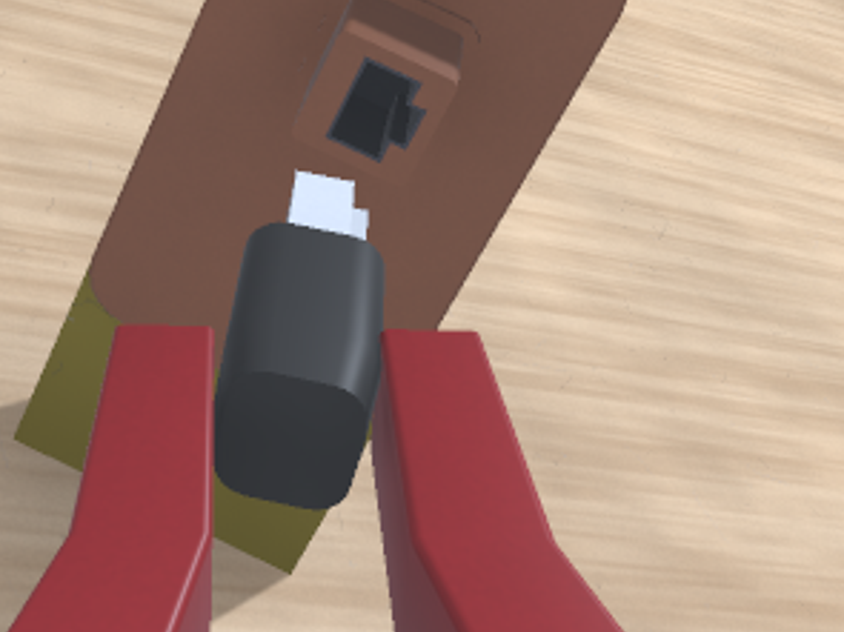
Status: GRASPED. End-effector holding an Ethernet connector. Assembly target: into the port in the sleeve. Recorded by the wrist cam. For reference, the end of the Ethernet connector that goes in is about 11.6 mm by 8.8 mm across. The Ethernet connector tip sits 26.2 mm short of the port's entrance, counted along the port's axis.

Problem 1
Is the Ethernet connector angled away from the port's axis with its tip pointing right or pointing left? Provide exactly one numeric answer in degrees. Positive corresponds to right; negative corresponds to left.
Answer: -5

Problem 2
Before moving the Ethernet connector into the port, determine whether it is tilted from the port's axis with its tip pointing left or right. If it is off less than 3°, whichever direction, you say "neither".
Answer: left

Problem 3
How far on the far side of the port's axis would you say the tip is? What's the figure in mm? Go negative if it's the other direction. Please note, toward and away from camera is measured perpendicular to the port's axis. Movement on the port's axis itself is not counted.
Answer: 3

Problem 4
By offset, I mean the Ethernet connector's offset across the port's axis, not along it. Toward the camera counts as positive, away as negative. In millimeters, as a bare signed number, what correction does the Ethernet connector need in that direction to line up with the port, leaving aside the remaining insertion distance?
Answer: 3

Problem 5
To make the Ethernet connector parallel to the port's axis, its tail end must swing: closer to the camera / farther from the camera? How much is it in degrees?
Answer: closer, 1°

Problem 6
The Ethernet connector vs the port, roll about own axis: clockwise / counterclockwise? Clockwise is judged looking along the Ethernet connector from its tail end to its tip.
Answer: counterclockwise

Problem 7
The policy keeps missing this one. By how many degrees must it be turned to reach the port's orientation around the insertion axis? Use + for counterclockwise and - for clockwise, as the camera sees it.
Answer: -13°

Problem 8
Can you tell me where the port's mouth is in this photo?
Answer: [372, 110]

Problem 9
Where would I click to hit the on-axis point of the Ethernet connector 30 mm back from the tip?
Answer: [296, 382]

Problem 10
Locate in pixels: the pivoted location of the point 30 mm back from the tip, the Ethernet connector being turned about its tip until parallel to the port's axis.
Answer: [271, 371]
